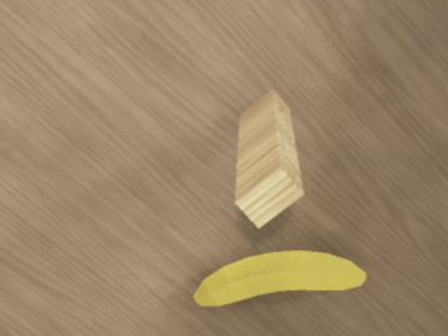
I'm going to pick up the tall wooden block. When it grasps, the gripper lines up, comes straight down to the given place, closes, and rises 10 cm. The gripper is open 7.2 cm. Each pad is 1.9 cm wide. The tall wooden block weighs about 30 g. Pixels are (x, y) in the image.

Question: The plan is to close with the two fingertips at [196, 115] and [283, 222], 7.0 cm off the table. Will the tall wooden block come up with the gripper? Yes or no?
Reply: Yes
